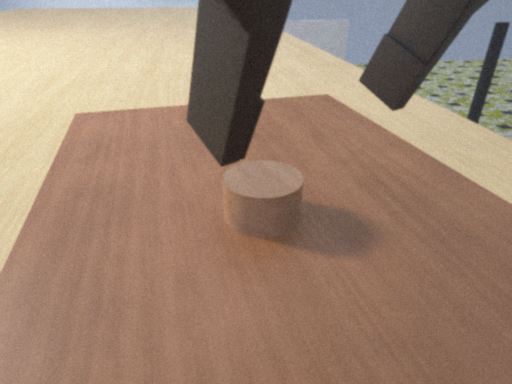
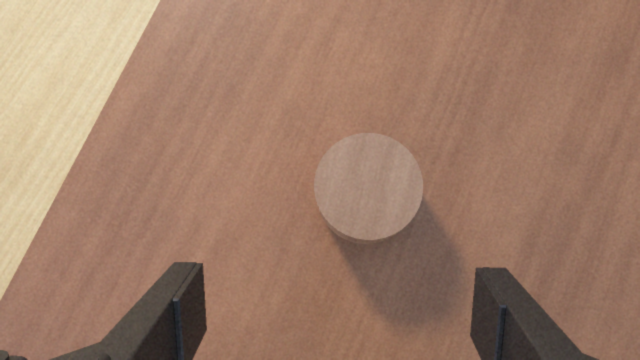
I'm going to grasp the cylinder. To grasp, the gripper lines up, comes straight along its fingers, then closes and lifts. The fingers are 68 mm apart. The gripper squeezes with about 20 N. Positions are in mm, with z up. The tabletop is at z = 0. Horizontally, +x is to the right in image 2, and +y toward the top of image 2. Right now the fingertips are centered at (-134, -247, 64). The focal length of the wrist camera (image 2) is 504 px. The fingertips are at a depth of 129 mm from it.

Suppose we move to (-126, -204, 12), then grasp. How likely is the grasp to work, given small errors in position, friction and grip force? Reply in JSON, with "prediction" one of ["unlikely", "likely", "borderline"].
{"prediction": "likely"}
